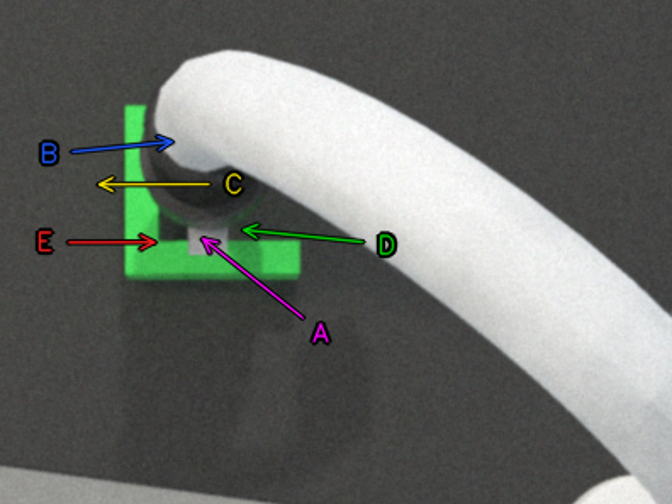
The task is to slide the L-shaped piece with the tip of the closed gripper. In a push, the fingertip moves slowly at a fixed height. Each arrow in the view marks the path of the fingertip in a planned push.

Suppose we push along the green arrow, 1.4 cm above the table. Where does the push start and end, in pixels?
From (362, 242) to (243, 229)

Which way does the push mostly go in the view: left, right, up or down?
left

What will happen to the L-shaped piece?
It slides along with almost no turn.
